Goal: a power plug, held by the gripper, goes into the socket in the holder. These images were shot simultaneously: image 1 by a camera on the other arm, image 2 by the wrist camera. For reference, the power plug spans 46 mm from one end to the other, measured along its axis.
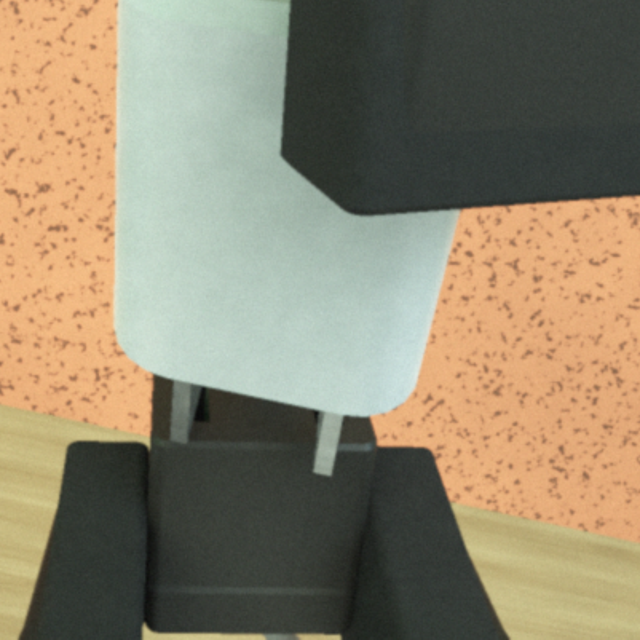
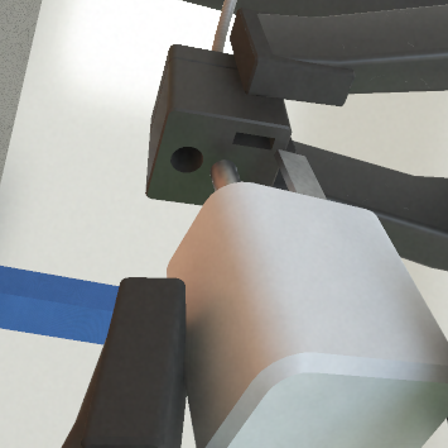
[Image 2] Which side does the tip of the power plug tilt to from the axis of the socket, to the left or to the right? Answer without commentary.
left
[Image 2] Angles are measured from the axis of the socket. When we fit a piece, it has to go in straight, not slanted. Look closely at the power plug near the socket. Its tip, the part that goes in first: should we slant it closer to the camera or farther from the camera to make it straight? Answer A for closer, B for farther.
B
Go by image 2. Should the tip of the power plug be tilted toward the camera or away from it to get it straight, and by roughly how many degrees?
Away from the camera, 3°
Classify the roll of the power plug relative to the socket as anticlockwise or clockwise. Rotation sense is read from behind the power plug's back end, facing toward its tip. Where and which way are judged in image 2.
clockwise
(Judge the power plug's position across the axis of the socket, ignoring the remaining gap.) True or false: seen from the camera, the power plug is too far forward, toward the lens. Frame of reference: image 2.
False
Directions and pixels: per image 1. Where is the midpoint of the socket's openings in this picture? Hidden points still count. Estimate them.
(254,360)
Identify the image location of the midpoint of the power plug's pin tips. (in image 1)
(261,386)
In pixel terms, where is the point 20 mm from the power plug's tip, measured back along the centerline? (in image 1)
(283,220)
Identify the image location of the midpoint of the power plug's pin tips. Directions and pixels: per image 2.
(249,174)
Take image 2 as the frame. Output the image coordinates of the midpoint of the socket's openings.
(218,164)
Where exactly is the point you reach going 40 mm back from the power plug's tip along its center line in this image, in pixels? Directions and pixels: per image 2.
(327,385)
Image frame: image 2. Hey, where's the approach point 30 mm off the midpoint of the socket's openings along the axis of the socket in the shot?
(228,304)
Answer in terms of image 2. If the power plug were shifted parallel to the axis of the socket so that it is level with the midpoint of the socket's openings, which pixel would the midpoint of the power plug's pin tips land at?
(248,168)
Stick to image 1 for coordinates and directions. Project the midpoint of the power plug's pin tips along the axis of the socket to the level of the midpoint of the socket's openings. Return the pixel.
(260,400)
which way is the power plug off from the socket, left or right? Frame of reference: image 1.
right
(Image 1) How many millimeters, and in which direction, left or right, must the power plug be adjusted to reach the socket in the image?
1 mm, left
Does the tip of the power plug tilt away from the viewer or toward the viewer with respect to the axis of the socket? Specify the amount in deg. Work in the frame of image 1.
away, 9 degrees
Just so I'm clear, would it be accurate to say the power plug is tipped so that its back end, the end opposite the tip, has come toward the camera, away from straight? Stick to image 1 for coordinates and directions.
Yes
